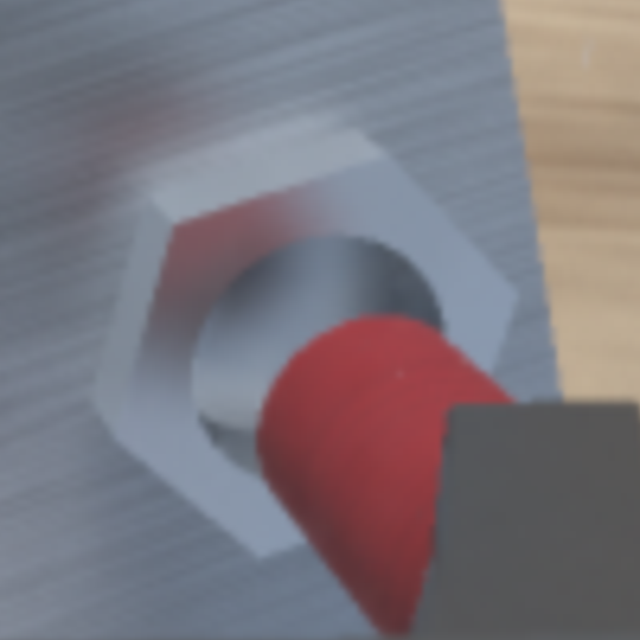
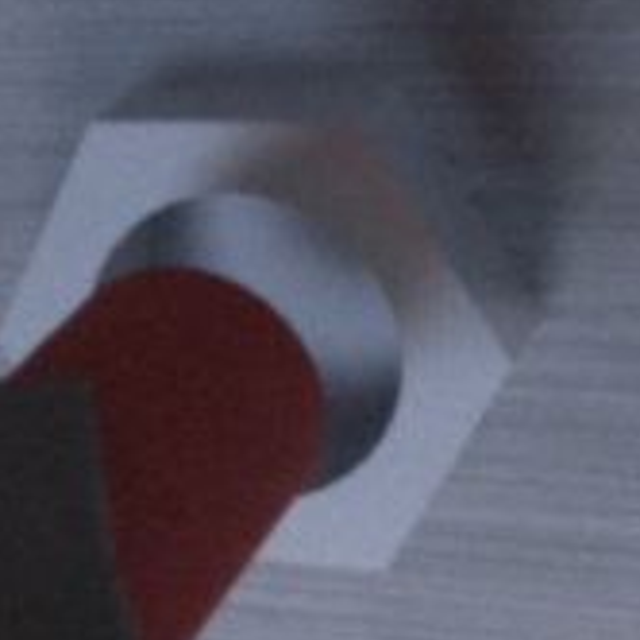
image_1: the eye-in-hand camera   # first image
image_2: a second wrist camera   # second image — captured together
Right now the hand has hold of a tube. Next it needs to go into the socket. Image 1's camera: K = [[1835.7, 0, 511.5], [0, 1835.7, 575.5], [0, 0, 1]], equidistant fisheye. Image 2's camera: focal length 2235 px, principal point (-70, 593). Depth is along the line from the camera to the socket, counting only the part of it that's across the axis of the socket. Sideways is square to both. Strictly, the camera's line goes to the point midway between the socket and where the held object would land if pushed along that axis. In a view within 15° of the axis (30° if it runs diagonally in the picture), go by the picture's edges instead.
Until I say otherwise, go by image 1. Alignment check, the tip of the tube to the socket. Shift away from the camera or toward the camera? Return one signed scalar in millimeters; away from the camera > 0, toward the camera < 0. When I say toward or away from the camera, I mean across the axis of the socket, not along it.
-1

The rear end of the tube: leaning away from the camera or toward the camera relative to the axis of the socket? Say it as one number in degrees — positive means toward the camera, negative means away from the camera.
-0.3

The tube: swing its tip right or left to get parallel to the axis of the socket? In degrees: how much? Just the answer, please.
Right, 0.3°
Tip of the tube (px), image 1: (367, 425)
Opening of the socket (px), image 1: (321, 363)
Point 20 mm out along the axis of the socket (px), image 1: (391, 438)
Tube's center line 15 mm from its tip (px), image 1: (426, 489)
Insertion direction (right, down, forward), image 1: [-0.43, -0.46, 0.78]
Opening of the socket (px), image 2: (240, 352)
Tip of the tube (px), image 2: (187, 401)
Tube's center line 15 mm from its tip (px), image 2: (117, 482)
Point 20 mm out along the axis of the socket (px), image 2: (157, 452)
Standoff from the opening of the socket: 13 mm
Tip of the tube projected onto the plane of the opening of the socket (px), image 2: (241, 336)
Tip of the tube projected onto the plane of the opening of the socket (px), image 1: (321, 375)

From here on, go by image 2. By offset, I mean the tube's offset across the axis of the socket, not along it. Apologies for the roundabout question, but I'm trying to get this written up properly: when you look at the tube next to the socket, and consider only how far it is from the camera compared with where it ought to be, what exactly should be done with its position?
Move it farther from the camera

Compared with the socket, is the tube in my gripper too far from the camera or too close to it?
It's too close to the camera.

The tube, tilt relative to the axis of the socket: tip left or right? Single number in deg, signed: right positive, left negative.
0.4
